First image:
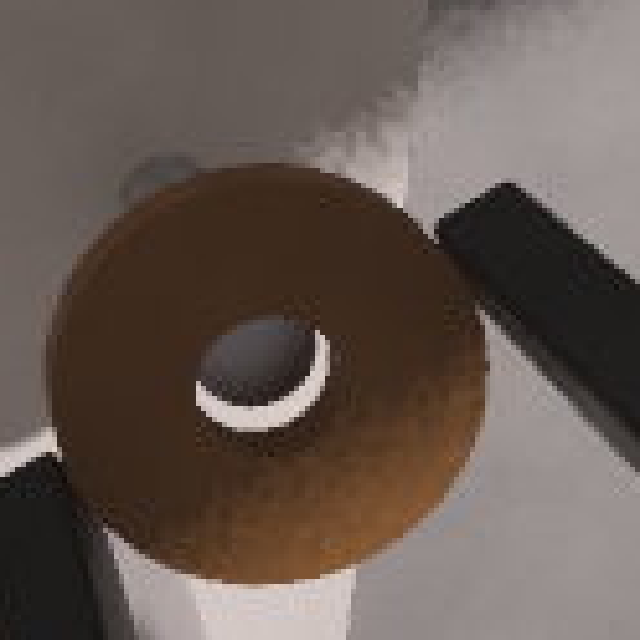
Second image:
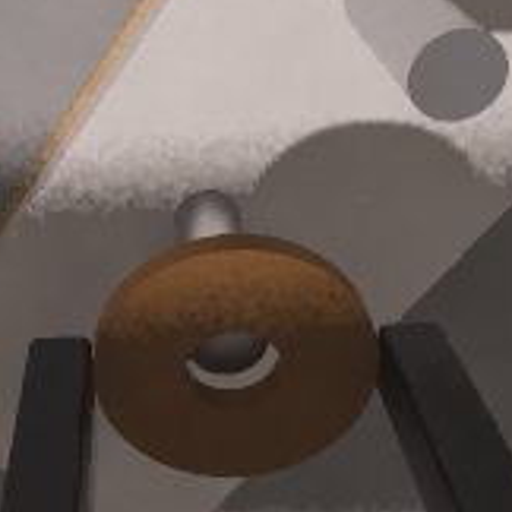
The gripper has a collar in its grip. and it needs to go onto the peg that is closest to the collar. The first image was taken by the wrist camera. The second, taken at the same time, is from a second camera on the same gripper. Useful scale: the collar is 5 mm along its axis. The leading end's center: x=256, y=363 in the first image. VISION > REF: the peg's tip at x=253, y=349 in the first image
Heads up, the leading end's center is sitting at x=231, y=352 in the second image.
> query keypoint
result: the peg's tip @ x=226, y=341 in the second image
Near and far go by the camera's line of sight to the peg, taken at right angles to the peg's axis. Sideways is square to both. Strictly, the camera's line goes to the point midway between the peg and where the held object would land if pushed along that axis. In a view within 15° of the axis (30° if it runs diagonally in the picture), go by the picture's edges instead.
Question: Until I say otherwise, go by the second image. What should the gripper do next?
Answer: It's lined up and straight, so push it straight on.
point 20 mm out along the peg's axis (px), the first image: x=315, y=456
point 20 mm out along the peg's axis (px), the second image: x=240, y=429
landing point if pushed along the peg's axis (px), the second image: x=229, y=341
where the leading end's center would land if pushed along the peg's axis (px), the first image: x=249, y=350
